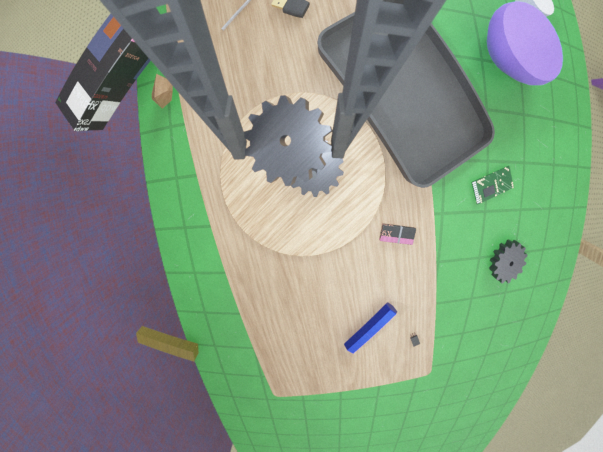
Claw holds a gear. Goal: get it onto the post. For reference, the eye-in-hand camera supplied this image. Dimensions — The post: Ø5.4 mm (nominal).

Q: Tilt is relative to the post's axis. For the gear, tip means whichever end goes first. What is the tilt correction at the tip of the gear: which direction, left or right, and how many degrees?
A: Left, 7°

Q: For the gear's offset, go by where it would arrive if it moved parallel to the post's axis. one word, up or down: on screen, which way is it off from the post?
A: up

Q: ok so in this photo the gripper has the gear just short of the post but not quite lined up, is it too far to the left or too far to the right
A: too far to the left

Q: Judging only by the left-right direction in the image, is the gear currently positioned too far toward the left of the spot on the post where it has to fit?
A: Yes
